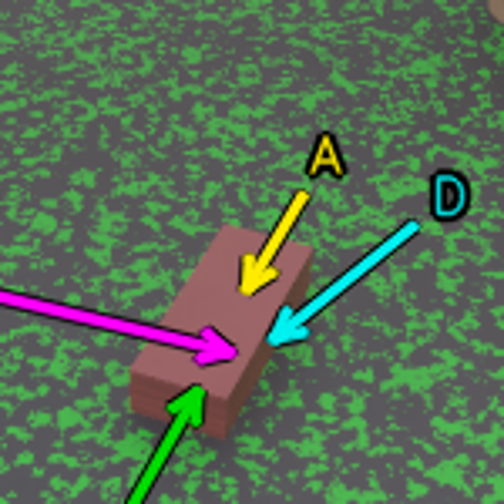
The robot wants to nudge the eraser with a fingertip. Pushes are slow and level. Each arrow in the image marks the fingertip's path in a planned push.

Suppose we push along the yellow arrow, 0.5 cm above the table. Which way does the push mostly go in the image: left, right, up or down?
down

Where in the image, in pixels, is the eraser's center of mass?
(224, 325)

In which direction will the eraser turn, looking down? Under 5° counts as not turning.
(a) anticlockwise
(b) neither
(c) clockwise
b
